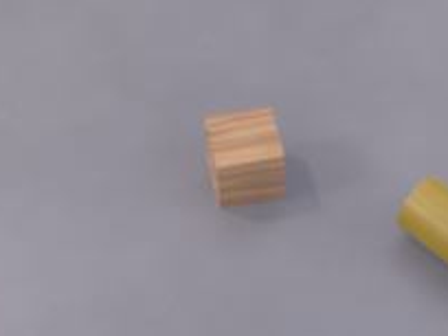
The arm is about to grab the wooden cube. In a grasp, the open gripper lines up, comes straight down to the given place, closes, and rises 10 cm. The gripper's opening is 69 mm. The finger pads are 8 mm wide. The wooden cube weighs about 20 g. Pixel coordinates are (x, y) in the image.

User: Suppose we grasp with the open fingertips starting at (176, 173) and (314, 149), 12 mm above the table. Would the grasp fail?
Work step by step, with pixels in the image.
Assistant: Way in: clear.
The fingers overlap it by 20 mm from their tips.
Width at the pads: 31 mm
Once gripped, the pads press on it head-on.
Weight: about 20 g
Center of mass: (244, 158), 1 mm horizontally from the middle of where it's gripped
The pads can hold that.
Answer: No.
